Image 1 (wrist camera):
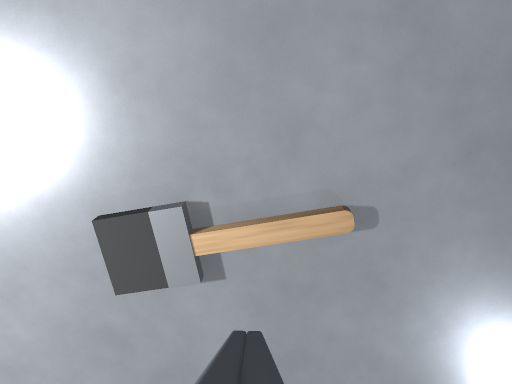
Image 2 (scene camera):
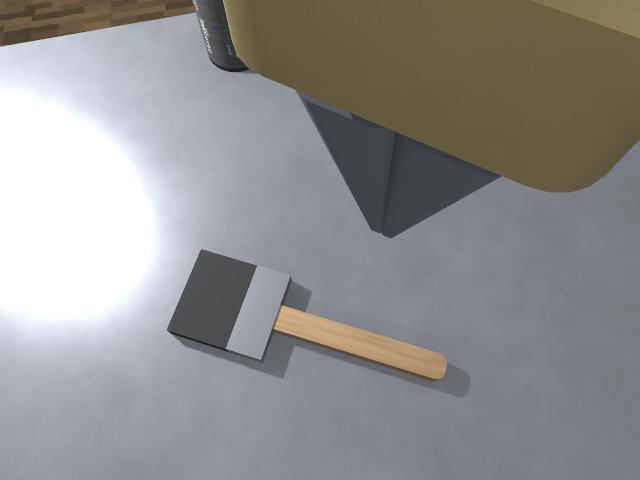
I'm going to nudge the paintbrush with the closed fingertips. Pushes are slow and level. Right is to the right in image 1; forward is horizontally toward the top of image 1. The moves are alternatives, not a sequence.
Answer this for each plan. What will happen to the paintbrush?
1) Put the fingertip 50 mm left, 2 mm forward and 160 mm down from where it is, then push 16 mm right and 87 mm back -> It slides, and turns clockwise by about 40° (seen from above).
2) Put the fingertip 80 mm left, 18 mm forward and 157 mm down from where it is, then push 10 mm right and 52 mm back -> It slides, and turns counterclockwise by about 15° (seen from above).
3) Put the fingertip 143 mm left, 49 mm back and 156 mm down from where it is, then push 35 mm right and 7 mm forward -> It slides along with almost no turn.
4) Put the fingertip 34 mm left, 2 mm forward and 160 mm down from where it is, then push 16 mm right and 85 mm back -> It slides, and turns clockwise by about 45° (seen from above).
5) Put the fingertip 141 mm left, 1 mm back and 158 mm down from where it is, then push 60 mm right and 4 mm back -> It slides along with almost no turn.
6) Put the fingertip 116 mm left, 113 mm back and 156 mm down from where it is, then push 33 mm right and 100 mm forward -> It slides, and turns clockwise by about 30° (seen from above).
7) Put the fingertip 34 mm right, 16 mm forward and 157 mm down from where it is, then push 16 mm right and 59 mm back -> It slides, and turns clockwise by about 20° (seen from above).
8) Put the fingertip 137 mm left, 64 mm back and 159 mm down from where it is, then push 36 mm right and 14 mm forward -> It slides along with almost no turn.
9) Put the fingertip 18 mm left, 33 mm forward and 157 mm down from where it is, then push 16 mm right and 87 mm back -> It slides, and turns clockwise by about 30° (seen from above).
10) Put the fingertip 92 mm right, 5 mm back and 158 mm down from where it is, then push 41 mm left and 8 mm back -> It slides along with almost no turn.
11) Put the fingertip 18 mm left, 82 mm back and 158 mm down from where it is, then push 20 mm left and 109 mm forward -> It slides, and turns counterclockwise by about 45° (seen from above).
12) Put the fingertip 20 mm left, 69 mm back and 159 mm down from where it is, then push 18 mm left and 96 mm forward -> It slides, and turns counterclockwise by about 45° (seen from above).
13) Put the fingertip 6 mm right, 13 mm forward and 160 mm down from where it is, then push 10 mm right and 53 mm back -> It slides, and turns clockwise by about 20° (seen from above).
